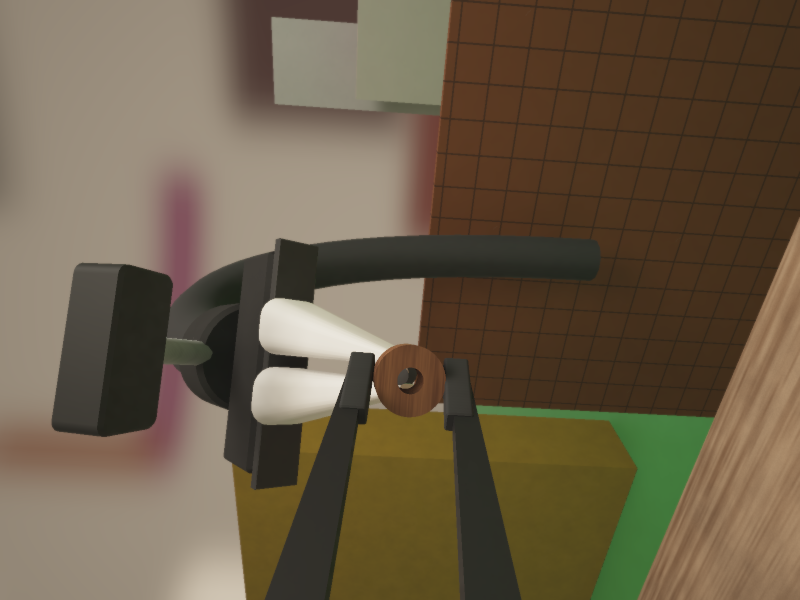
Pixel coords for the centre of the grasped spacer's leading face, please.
(405, 376)

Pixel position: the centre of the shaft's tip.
(399, 375)

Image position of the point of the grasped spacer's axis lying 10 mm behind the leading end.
(408, 379)

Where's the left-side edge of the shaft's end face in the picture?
(389, 375)

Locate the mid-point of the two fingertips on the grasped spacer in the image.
(409, 363)

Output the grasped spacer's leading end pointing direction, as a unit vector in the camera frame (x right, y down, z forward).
[-0.09, 0.06, 0.99]

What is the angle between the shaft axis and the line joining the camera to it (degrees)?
2

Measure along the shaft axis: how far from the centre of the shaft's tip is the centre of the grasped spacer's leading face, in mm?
Unclear from nearly end-on: roughly 0 to 16 mm. A side view would help.

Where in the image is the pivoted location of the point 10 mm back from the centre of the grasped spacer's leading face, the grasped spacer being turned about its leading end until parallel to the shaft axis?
(405, 377)

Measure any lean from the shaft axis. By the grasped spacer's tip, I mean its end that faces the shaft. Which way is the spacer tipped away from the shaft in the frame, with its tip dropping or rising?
rising

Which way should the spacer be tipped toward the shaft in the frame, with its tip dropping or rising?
dropping

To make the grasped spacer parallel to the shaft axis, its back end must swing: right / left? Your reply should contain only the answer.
Left

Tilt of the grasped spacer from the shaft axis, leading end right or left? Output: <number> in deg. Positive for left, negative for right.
6
